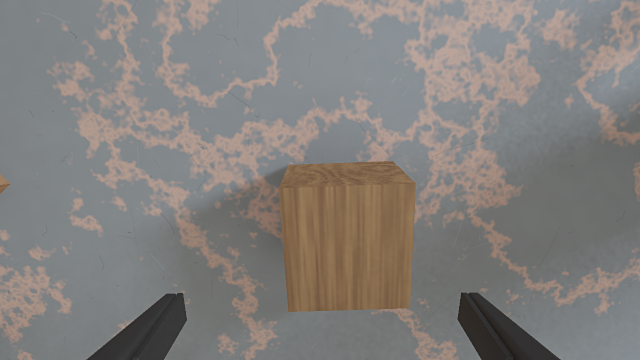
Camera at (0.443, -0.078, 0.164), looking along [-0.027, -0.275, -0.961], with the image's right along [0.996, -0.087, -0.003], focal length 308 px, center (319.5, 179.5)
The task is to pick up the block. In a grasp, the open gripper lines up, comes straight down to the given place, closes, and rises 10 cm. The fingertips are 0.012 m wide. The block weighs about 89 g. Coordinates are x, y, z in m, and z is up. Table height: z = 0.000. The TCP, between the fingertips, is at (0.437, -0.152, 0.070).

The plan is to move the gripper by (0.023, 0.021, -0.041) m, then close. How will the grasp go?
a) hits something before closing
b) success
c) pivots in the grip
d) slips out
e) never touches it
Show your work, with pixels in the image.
Open fingertips: (260, 207) and (471, 206)
Their height above the table: 0.029 m
Way in: clear.
The fingers overlap it by 0.014 m from their tips.
Width at the pads: 0.057 m
Once gripped, the pads press on it head-on.
Weight: about 89 g
Center of mass: (344, 230), 0.016 m horizontally from the middle of where it's gripped
The pads can hold that.
Answer: b

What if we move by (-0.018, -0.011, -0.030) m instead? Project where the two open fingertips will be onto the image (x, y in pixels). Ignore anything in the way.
(179, 286) and (391, 286)

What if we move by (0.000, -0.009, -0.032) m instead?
(218, 277) and (428, 276)
